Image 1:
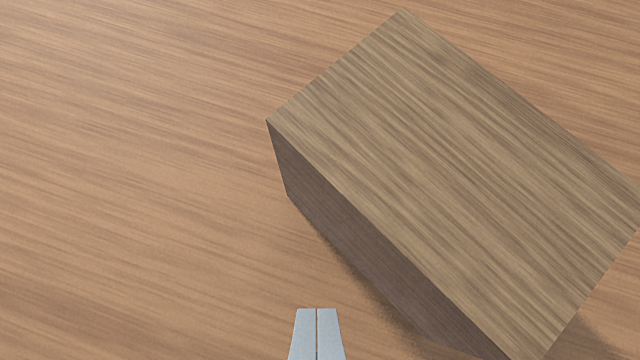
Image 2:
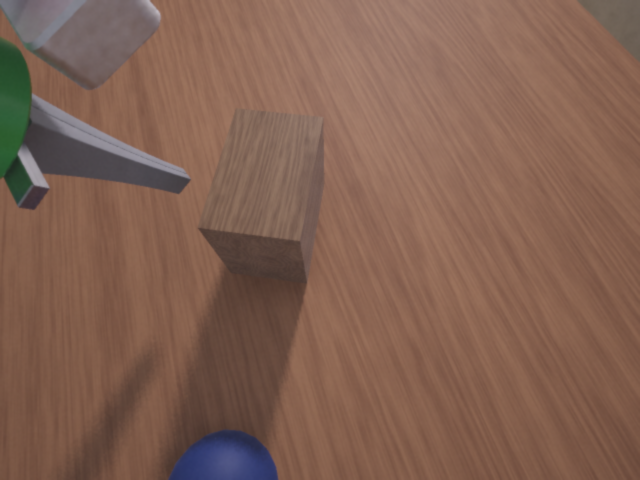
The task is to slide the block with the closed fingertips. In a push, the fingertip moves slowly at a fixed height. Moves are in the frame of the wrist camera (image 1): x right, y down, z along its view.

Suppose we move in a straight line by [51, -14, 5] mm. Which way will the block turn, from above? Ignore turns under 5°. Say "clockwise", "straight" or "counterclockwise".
counterclockwise
